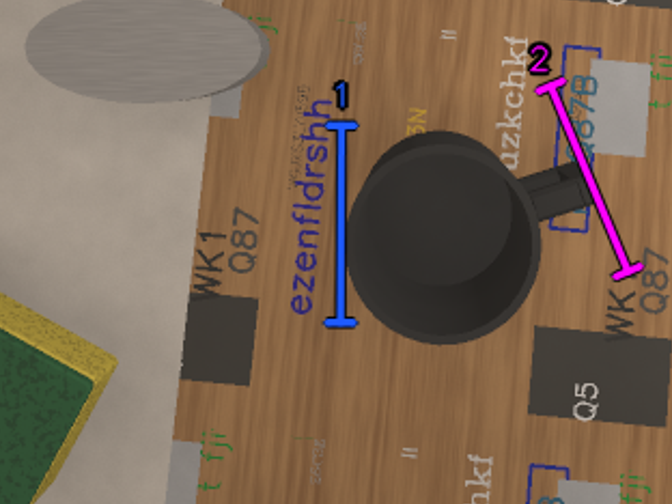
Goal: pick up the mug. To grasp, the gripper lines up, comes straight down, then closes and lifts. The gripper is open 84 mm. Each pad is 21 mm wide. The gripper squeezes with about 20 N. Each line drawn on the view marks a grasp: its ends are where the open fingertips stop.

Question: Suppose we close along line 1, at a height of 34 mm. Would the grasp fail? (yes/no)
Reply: yes
